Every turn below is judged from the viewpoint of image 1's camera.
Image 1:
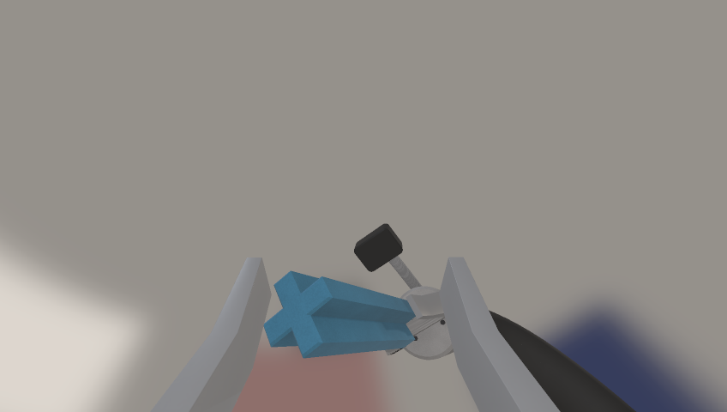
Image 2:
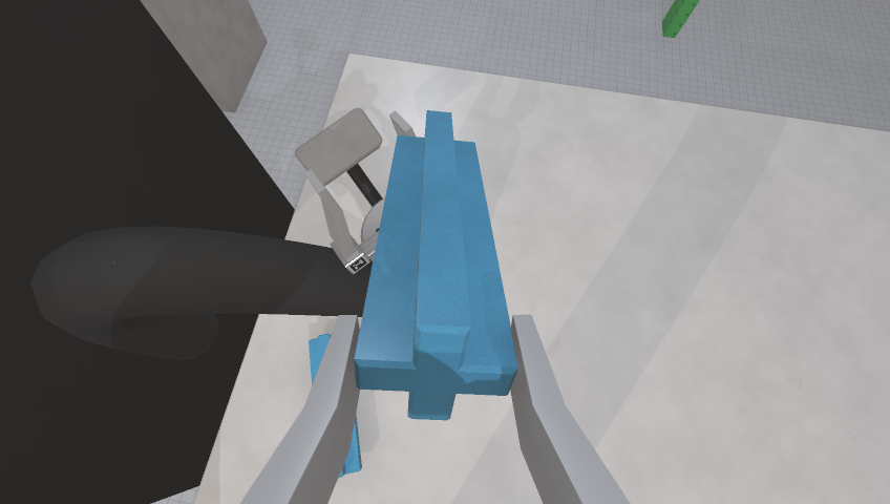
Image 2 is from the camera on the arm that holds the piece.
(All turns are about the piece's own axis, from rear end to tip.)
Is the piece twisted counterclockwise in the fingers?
Yes
